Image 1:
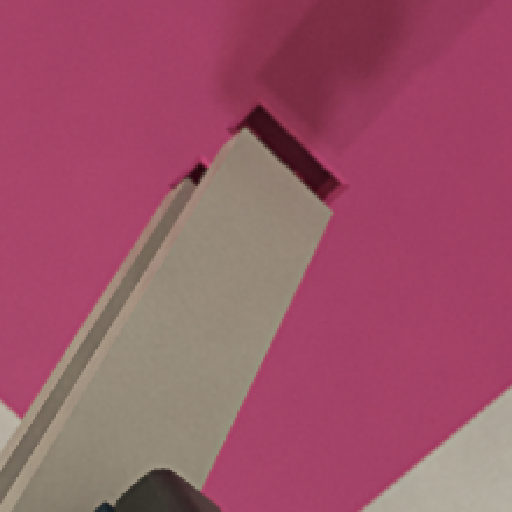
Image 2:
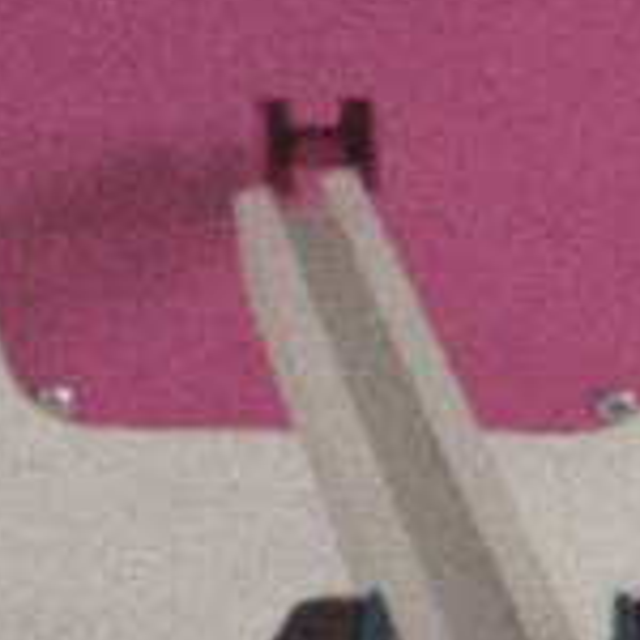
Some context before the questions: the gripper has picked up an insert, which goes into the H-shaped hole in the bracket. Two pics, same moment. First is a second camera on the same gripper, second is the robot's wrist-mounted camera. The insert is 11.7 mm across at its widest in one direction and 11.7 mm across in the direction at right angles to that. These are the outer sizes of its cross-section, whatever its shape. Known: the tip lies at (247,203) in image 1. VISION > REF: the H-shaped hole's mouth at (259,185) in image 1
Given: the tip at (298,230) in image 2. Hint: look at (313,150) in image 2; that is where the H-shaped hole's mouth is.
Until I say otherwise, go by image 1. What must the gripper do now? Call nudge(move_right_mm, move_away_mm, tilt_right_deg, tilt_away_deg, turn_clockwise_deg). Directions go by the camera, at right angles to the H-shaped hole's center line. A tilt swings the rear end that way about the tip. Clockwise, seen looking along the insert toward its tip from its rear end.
nudge(0.9, 1.3, 13, -15, 0)
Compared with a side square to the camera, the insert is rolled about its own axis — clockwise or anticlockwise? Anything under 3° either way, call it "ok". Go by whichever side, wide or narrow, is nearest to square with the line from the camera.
clockwise
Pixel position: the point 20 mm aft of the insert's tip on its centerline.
(184,317)
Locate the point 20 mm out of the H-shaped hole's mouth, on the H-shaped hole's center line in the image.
(253,245)
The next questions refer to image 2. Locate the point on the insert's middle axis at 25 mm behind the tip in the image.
(368,400)
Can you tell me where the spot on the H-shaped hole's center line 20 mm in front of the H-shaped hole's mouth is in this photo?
(291,274)
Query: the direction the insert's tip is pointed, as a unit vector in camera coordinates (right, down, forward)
[-0.33, -0.63, 0.71]
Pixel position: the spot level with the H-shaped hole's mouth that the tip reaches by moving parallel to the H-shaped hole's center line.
(310,163)
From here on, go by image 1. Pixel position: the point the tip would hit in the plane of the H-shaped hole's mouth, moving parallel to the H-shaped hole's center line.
(251,172)
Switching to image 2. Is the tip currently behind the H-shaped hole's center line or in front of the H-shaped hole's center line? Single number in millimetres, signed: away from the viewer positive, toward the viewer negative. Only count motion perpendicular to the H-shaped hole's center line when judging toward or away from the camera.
1.6
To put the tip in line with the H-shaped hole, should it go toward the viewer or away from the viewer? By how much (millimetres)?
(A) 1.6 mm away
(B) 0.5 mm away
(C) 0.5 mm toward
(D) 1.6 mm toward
D
